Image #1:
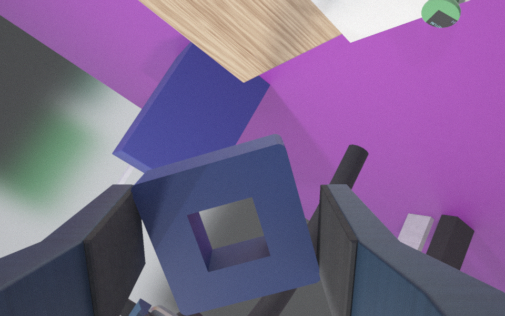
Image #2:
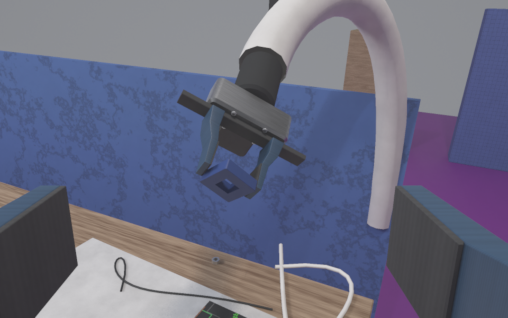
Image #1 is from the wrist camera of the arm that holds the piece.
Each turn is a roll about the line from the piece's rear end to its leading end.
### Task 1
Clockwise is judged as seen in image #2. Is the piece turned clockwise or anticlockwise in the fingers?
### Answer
Clockwise
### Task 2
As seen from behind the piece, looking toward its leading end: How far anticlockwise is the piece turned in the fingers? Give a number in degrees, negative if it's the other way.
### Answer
16
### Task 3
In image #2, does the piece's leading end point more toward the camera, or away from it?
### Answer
Toward
